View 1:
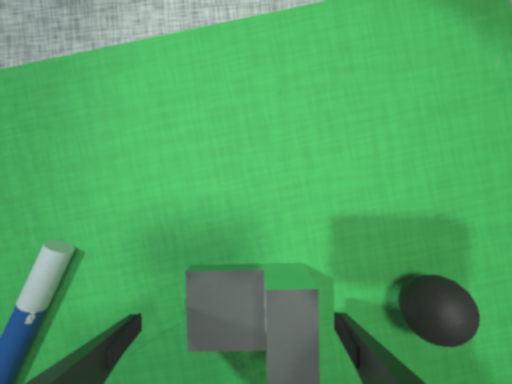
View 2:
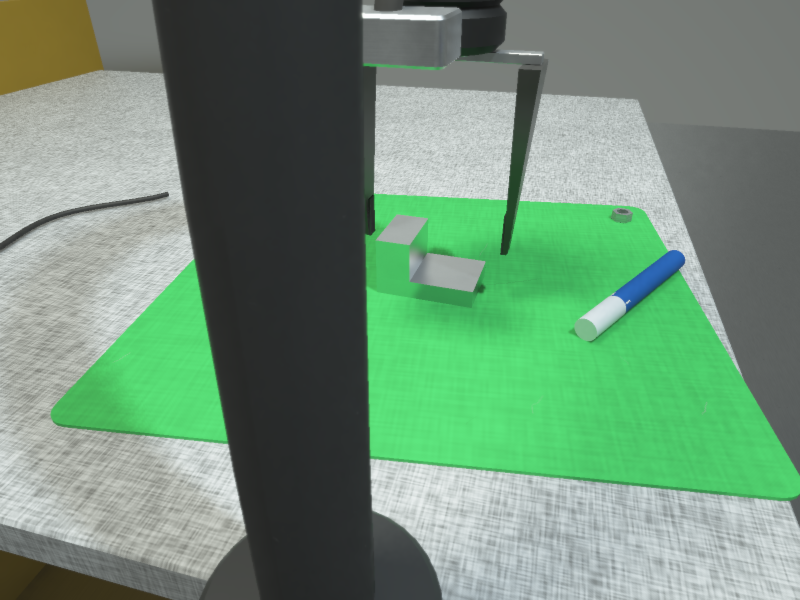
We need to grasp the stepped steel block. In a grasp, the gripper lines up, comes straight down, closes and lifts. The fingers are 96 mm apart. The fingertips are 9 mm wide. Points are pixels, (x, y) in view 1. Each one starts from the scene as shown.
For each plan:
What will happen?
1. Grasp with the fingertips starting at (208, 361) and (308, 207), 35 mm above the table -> It slips out as the fingers close.
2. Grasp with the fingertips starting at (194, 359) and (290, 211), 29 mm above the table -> The fingers miss it, and close on air.
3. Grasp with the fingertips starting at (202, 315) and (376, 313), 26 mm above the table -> It's held firmly, and lifts cleanly.
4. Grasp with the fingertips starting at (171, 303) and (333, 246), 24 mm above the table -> A finger catches its edge, and pushes it aside.
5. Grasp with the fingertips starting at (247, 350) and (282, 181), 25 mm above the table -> A finger catches its edge, and pushes it aside.
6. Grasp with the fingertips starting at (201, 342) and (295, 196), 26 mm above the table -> The fingers miss it, and close on air.
